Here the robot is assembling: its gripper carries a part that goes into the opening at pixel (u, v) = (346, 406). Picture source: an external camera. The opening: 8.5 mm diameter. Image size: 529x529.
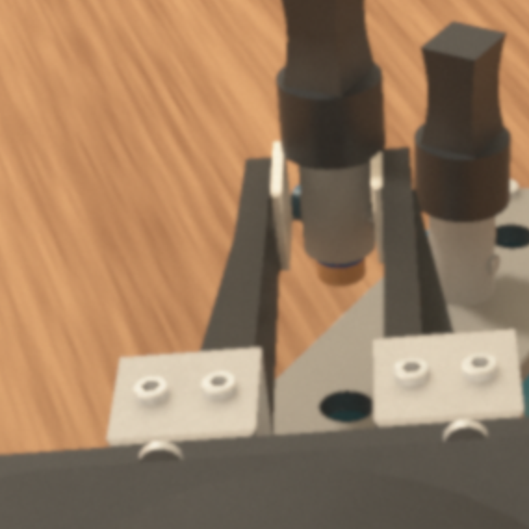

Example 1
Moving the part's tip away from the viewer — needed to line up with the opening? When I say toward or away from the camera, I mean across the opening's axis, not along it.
no
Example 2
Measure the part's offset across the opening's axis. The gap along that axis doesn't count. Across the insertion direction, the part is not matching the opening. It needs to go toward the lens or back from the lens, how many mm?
Toward the lens, 8.8 mm.
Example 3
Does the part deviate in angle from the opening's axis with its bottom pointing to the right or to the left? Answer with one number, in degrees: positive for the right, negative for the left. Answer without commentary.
2
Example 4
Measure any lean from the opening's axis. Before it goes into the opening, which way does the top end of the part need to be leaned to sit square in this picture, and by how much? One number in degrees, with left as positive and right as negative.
-2°
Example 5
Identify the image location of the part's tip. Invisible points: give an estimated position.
(341, 274)
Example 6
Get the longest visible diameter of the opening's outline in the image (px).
56
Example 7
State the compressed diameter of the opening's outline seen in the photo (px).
33
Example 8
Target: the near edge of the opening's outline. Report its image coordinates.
(347, 423)
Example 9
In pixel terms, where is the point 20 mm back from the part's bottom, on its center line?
(334, 155)
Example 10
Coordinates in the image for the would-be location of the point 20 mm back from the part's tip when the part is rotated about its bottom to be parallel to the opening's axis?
(339, 156)
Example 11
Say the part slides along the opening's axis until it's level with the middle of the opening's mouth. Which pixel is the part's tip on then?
(343, 373)
